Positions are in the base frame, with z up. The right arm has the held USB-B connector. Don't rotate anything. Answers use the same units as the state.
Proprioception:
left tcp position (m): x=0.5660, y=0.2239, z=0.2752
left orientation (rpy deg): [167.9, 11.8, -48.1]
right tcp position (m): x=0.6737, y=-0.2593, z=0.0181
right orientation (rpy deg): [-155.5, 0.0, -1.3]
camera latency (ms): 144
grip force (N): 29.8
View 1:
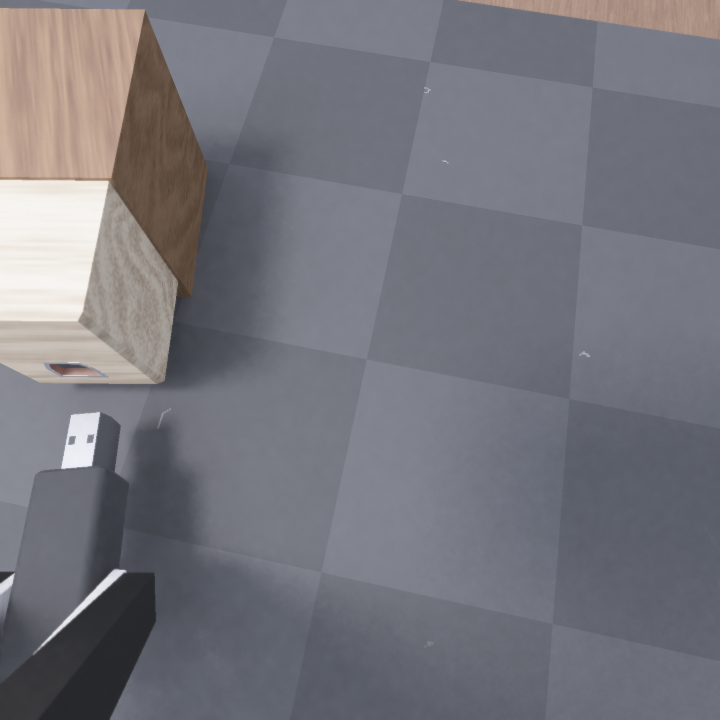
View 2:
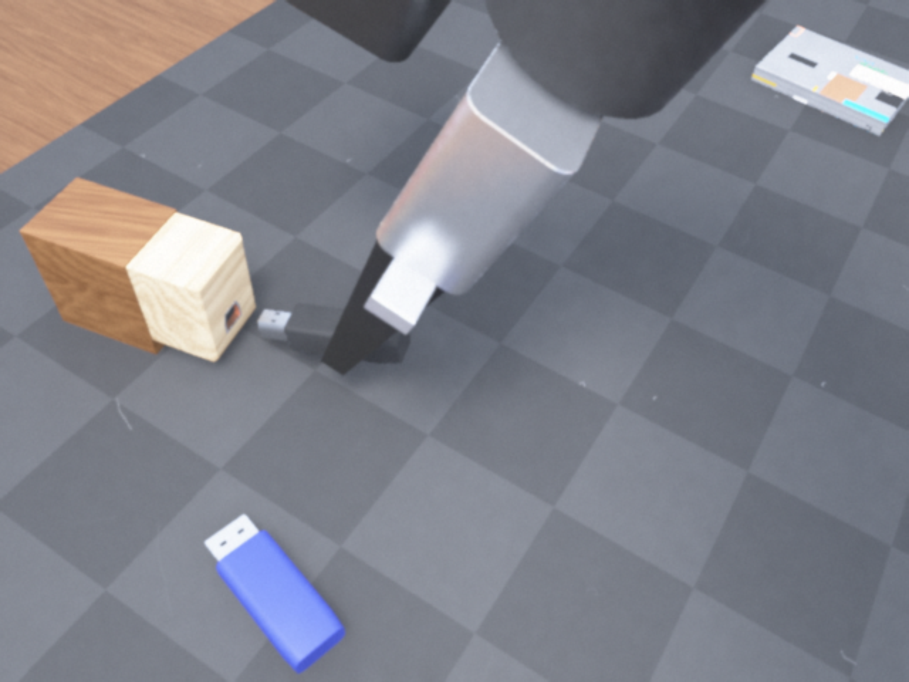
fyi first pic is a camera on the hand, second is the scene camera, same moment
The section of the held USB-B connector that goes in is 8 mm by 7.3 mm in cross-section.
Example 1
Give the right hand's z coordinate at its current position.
0.0181 m
